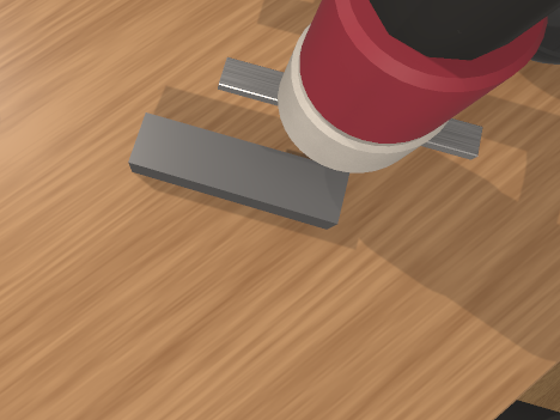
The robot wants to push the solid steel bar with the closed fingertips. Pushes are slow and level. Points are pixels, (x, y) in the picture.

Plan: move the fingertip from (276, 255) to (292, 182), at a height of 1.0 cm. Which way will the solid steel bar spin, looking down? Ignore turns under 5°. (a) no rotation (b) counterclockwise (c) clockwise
b

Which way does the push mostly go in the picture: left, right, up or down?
up
